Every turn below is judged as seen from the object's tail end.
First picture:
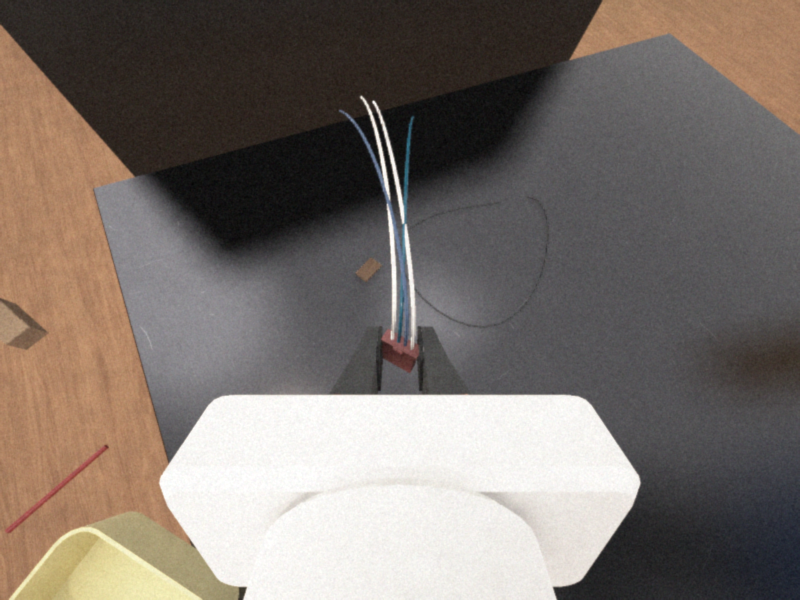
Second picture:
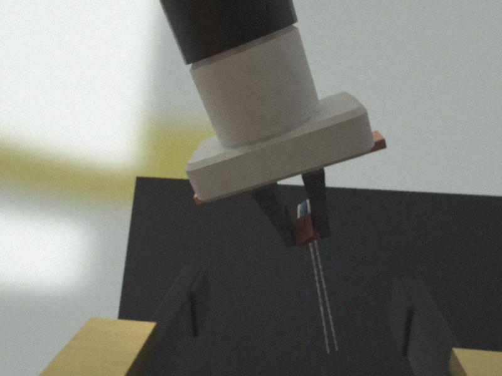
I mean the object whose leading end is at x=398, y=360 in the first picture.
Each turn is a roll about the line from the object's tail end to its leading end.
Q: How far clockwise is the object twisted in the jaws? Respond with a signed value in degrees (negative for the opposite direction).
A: +29.0
